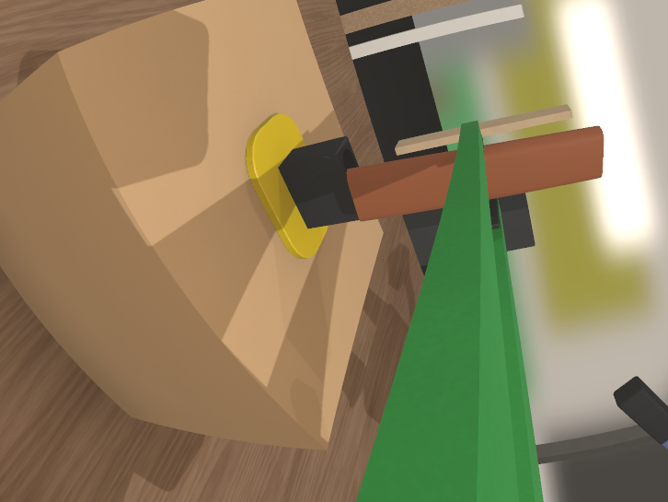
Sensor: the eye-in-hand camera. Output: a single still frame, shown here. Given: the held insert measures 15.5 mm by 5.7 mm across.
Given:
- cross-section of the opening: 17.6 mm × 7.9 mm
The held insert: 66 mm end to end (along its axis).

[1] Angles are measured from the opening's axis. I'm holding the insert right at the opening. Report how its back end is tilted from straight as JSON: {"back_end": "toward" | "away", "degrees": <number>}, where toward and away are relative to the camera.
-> {"back_end": "away", "degrees": 11}

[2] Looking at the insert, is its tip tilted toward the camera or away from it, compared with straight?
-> toward

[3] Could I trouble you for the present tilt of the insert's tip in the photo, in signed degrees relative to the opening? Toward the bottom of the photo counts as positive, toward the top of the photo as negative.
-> -2°

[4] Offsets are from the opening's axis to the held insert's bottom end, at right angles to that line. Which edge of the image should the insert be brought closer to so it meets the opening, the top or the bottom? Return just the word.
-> top

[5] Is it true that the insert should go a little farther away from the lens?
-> Yes
